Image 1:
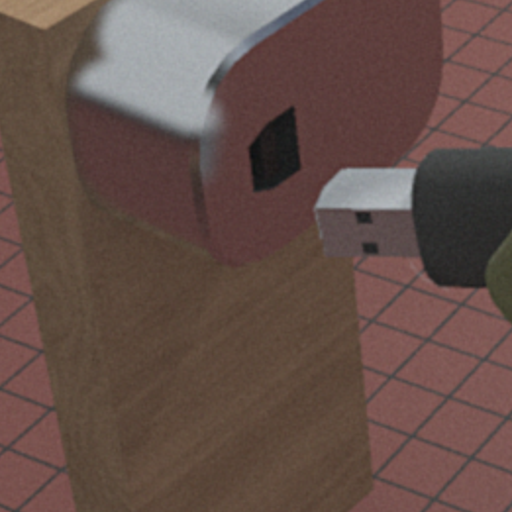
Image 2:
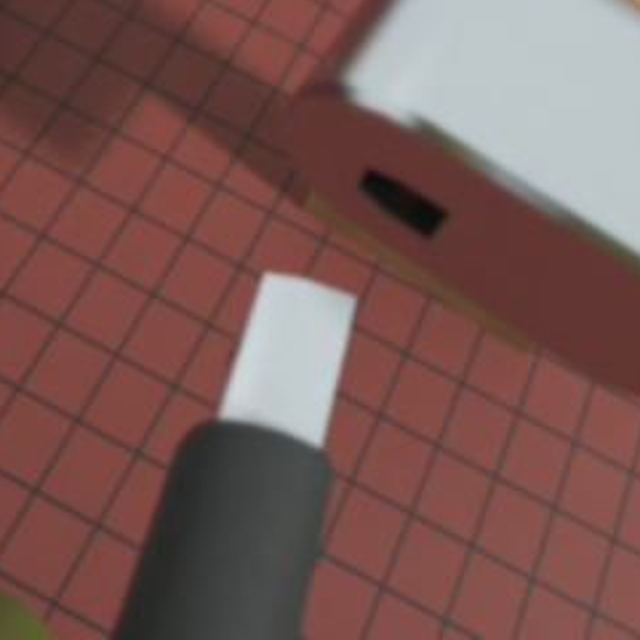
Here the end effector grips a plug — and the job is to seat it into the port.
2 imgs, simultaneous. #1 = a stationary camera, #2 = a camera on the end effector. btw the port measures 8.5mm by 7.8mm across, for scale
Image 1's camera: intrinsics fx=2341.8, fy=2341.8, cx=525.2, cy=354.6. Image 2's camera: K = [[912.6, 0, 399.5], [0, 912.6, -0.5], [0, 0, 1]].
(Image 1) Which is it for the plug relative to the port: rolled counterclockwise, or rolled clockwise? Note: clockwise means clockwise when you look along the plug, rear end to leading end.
clockwise

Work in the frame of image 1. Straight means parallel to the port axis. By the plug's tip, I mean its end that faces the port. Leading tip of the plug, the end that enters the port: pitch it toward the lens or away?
Away

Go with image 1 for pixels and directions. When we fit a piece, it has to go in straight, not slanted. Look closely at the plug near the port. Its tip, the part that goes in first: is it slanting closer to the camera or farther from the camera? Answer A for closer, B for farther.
A

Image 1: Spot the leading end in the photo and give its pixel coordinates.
x=333, y=217

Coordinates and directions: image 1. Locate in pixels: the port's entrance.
x=274, y=153

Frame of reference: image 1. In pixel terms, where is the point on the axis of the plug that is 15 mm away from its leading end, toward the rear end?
x=461, y=218

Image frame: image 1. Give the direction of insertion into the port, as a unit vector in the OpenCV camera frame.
[-0.81, -0.35, 0.48]

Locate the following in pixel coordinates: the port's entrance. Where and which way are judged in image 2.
x=400, y=202

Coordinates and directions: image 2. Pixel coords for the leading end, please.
x=299, y=297

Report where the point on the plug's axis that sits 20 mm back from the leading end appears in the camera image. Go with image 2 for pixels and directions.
x=219, y=580

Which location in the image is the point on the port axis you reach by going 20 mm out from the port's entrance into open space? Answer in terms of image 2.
x=263, y=427

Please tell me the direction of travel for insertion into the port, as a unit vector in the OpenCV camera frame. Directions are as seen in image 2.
[0.50, -0.70, 0.50]

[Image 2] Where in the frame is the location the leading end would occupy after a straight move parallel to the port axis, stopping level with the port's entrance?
x=365, y=193

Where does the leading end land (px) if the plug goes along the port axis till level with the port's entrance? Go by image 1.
x=259, y=187

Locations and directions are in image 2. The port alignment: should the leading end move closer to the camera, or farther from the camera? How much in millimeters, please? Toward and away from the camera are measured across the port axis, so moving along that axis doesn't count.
closer, 3 mm

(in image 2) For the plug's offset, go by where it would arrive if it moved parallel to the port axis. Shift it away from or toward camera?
Toward

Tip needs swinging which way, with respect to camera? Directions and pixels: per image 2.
Toward the camera.
